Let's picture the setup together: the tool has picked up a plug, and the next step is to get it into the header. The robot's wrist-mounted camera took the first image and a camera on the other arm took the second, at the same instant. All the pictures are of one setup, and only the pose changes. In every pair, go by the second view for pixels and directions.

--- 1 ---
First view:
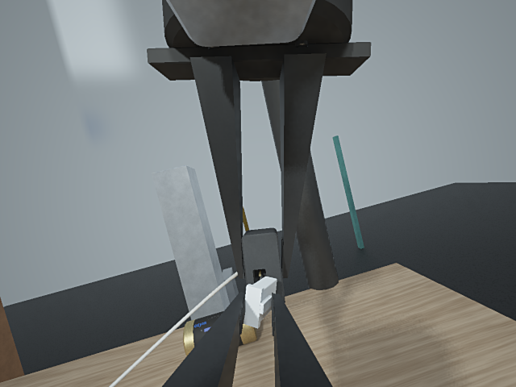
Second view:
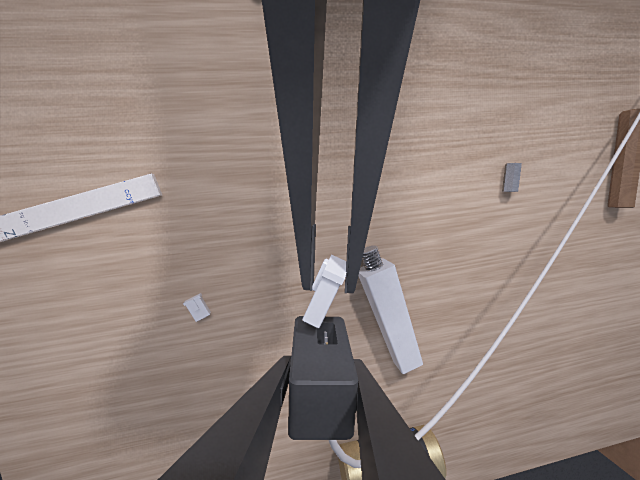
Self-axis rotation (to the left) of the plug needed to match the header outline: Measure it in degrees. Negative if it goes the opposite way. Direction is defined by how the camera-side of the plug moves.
-12

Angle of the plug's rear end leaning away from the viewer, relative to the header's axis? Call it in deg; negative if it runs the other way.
-6

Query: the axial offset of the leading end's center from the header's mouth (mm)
4.9 mm

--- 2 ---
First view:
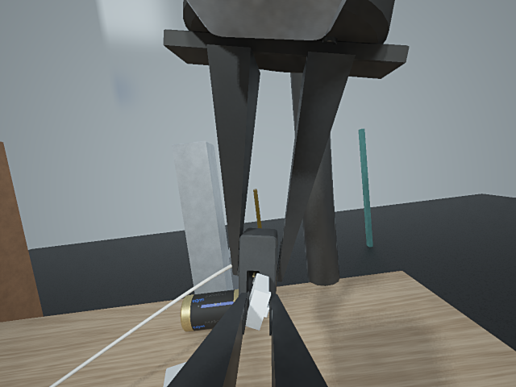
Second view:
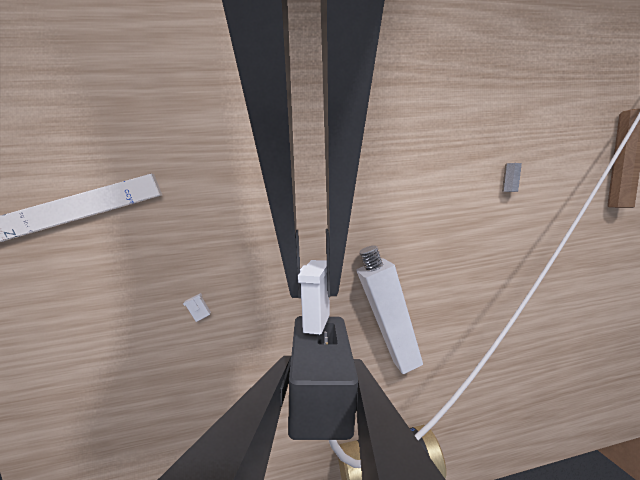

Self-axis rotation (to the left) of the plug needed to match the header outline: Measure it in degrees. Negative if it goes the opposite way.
-16

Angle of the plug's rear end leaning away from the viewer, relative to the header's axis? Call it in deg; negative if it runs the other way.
-1

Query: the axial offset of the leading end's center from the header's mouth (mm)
3.1 mm
